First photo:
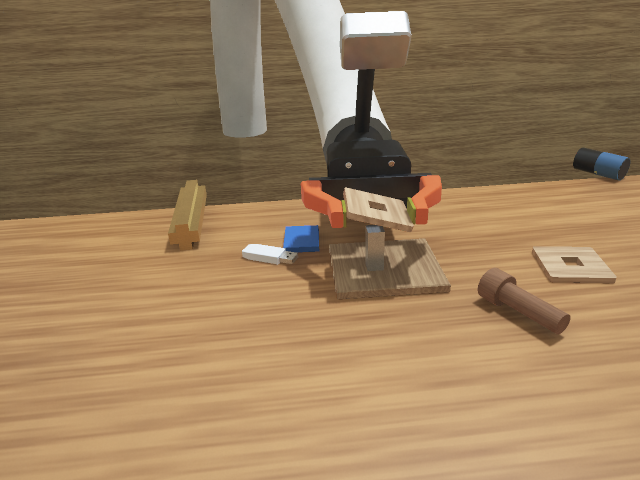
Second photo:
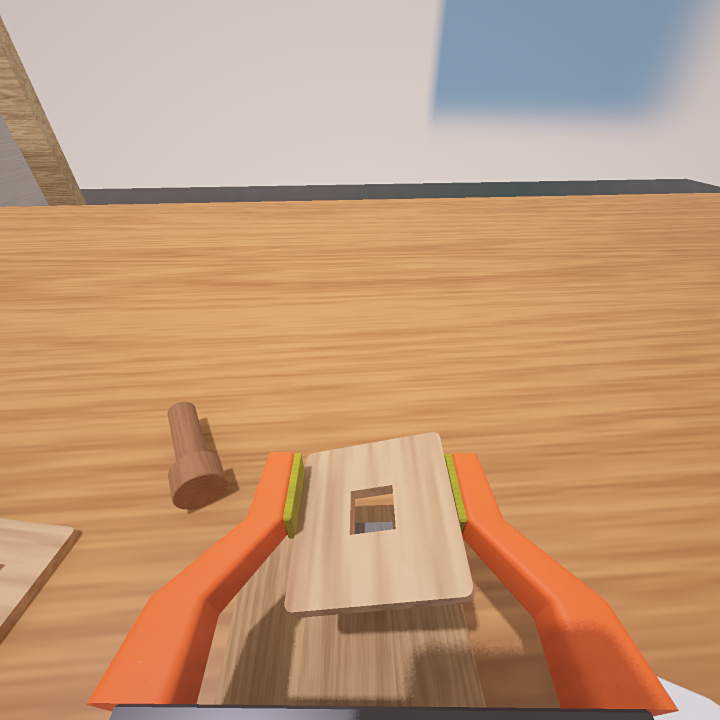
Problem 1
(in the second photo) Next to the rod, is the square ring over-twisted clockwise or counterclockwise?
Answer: clockwise
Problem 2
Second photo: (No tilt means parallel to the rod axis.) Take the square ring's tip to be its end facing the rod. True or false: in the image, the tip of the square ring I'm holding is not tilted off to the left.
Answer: True
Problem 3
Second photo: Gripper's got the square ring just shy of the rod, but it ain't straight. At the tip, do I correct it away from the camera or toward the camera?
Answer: Toward
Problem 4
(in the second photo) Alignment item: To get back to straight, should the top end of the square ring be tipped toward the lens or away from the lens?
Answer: The top end should be tipped 2.2° away from the lens.
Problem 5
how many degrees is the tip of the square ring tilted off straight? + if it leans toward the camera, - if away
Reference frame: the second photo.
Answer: -2.2°
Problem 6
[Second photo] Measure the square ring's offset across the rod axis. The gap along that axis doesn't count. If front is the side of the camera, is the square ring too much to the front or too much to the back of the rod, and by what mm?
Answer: Too much to the back, 0.8 mm.
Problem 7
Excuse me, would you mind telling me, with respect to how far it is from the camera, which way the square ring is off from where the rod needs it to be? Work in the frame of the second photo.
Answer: Too far from the camera
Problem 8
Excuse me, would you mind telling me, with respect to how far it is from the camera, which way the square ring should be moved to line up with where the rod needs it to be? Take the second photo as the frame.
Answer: Nearer the camera
